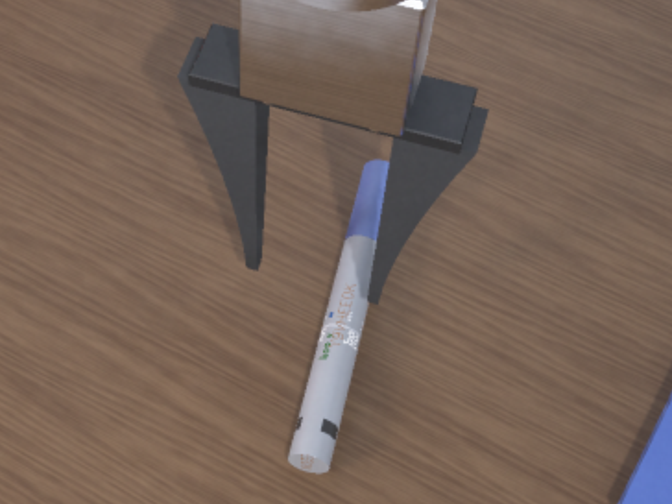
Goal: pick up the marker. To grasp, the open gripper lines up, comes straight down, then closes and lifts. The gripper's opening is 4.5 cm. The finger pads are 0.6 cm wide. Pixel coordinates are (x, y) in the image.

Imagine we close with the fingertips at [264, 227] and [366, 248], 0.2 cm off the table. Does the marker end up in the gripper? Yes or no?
No
